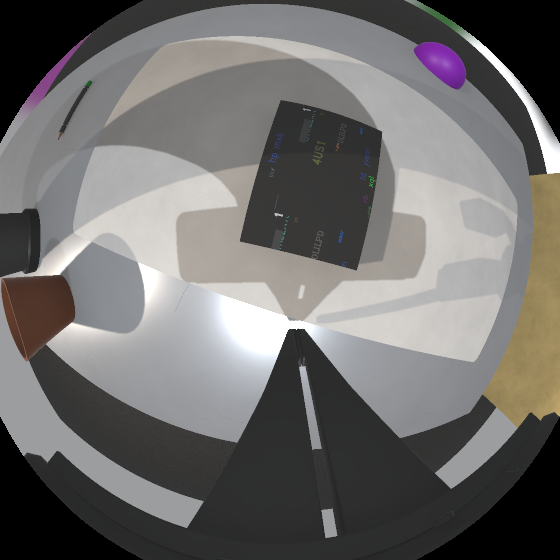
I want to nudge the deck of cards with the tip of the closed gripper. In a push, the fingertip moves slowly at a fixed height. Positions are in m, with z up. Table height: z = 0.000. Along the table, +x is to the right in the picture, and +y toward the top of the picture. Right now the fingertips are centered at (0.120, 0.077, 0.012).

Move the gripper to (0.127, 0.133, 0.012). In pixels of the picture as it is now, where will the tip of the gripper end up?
(311, 231)

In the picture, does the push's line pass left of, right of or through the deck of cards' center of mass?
Through it

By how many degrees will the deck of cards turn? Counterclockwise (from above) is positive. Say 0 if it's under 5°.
0

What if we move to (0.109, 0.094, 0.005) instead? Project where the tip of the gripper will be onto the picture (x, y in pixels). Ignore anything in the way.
(275, 301)

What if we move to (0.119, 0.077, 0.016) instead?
(295, 335)

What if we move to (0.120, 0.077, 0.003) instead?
(294, 325)
